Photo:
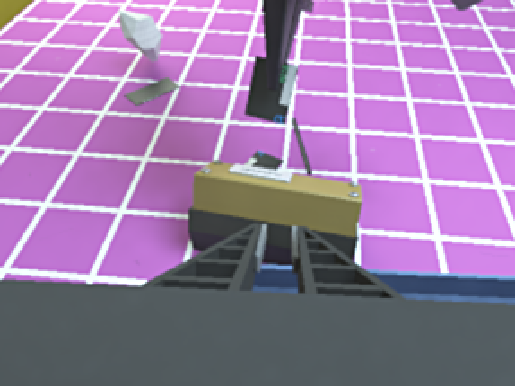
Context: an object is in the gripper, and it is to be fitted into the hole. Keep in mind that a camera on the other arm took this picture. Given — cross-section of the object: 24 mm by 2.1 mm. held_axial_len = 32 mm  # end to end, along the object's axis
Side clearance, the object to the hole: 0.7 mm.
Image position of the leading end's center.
(264, 120)

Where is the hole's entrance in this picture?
(261, 171)

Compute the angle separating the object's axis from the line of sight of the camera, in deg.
82°

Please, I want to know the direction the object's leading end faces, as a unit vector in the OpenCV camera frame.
[-0.22, 0.90, 0.36]

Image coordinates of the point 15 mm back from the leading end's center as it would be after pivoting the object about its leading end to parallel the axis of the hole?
(267, 92)

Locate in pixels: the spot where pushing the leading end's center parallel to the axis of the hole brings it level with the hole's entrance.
(259, 176)

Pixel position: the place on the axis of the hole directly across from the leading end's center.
(266, 117)

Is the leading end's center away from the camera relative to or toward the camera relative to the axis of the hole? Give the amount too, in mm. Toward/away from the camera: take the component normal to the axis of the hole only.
Can't tell exactly from this view: probably between 22.0 mm toward and 4.0 mm toward. A closer look or another angle would help.

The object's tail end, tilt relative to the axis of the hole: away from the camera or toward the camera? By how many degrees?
away, 1°

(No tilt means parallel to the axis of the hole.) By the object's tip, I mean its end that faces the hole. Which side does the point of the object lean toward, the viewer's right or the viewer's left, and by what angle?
The viewer's left, 6°

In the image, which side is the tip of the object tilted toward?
Left
